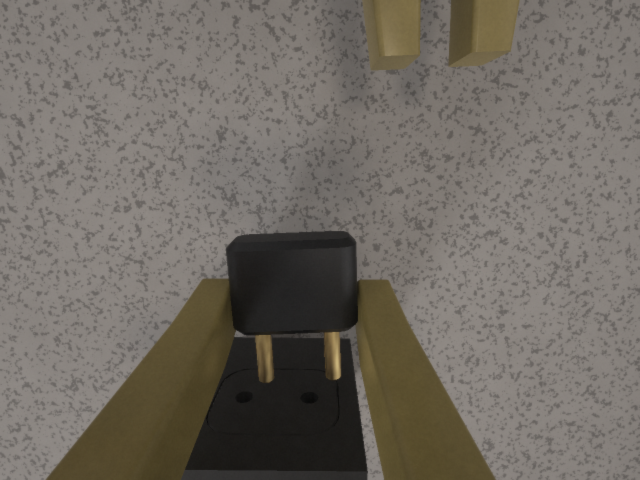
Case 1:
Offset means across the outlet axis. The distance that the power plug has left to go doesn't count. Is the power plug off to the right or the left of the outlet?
It's off to the right.
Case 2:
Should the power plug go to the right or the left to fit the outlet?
It should go to the left.
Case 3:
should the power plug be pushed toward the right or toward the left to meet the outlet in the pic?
toward the left
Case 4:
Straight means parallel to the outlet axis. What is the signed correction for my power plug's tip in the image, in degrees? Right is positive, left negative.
-3°
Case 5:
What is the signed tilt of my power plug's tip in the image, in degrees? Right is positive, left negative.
3°
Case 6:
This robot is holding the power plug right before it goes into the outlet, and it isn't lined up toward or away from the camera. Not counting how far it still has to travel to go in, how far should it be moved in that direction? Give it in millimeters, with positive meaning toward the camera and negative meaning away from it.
-1.4 mm
